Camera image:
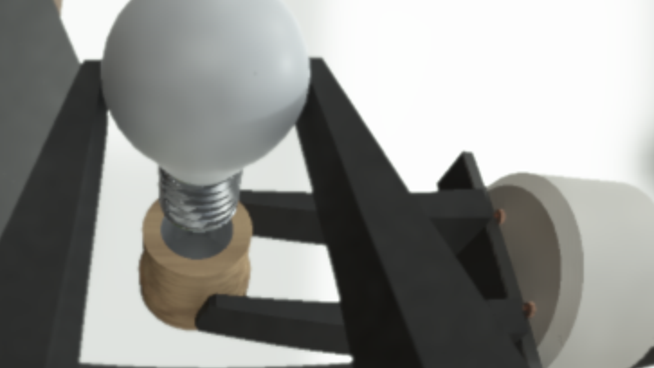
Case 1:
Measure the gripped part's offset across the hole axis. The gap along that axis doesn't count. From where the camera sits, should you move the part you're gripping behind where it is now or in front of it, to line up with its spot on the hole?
Behind
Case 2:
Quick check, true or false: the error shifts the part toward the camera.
True
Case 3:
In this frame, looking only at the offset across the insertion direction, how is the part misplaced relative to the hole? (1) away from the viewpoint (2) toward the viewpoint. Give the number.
2
